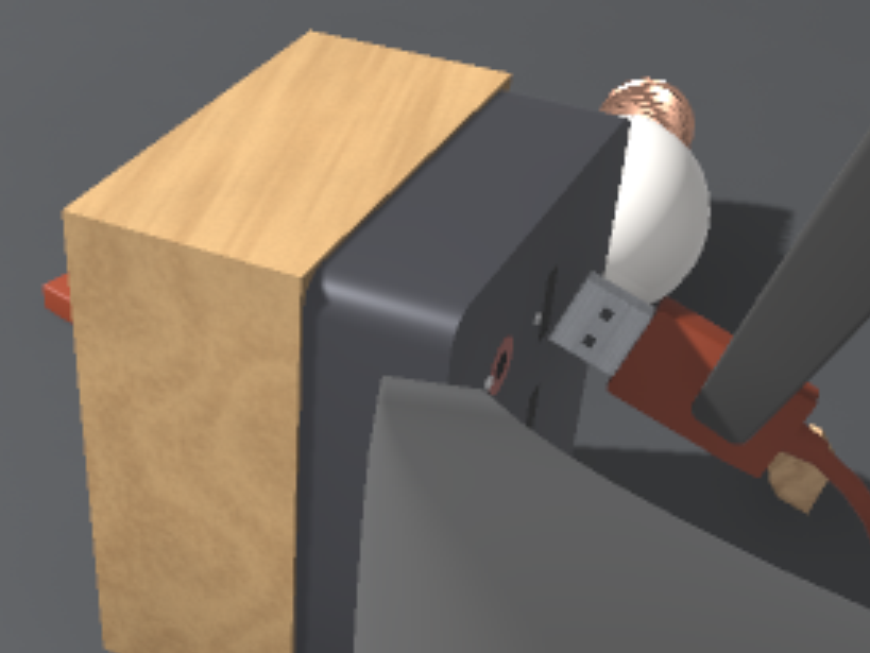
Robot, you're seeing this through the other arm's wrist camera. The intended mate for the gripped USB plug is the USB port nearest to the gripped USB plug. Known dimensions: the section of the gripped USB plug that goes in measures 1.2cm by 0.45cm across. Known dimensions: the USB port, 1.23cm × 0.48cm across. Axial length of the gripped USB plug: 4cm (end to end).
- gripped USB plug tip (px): (569,304)
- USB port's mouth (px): (548,303)
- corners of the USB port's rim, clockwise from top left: (558,262), (548,329), (537,343), (548,276)
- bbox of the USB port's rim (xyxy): [537, 262, 558, 343]
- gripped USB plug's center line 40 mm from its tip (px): (786,433)
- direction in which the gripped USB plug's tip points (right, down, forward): [-0.85, -0.52, 0.05]
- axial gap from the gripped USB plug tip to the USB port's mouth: 2.3 mm
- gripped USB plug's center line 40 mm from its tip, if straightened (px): (821,372)
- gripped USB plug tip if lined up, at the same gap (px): (561,307)
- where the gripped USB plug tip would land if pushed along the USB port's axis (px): (556,301)
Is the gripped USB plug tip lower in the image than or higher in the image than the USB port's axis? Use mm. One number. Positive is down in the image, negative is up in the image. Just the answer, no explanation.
-0.7
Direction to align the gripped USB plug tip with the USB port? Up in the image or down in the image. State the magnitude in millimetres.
down, 0.7 mm
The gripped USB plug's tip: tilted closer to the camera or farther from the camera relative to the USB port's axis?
closer
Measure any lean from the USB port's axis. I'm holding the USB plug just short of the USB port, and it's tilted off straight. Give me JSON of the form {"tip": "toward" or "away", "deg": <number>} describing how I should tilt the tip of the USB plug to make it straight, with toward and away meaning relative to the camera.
{"tip": "away", "deg": 14}
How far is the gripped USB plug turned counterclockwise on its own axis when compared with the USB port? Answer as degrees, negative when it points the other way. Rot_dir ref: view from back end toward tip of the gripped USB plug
-10
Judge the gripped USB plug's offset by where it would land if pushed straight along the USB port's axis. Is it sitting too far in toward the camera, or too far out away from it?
Too far out away from it
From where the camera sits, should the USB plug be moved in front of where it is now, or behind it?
in front
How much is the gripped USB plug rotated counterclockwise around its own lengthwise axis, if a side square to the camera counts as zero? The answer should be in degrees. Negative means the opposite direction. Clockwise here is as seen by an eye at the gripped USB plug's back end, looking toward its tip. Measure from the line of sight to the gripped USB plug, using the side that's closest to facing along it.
+23
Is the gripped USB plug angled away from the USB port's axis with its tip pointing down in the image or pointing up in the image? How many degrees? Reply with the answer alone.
up, 15°
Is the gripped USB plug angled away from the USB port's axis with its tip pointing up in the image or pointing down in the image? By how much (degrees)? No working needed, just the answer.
up, 15°
